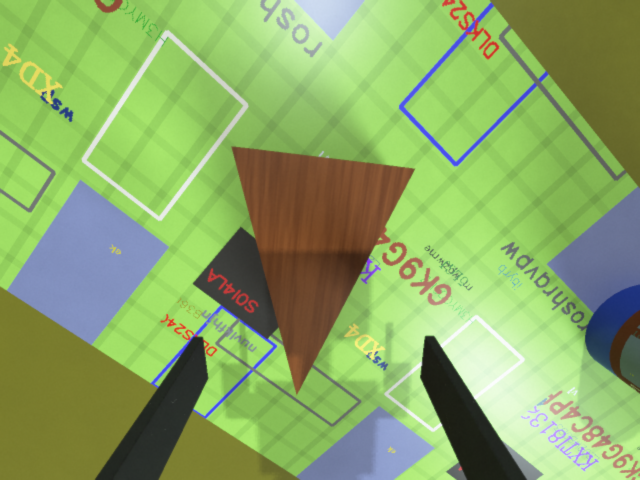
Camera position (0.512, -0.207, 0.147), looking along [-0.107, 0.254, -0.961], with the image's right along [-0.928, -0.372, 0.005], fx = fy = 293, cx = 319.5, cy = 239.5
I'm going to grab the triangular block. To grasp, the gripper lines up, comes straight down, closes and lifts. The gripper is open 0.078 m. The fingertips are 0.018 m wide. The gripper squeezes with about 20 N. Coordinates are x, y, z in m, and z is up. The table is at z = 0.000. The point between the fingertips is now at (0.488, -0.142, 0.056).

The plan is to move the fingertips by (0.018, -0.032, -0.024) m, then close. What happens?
It's held firmly, and lifts cleanly.

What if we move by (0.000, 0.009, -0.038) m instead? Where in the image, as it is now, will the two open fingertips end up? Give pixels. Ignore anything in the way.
(230, 320) and (386, 319)

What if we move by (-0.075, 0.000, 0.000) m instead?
(392, 417) and (591, 416)

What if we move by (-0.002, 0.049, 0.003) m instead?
(174, 460) and (371, 459)

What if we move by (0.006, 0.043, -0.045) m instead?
(206, 360) and (348, 360)

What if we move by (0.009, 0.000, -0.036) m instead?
(215, 301) and (379, 300)

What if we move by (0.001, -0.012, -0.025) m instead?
(232, 295) and (411, 294)

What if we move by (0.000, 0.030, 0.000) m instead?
(185, 417) and (385, 416)

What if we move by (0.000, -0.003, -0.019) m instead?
(225, 320) and (409, 319)
